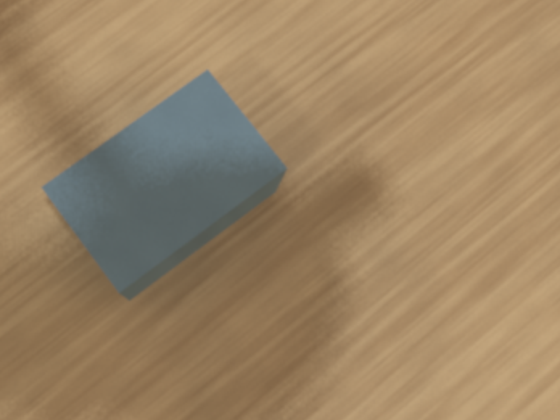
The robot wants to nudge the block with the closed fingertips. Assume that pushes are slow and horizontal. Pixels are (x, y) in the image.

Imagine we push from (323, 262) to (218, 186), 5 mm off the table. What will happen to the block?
It slides, and turns counterclockwise by about 15° (seen from above).
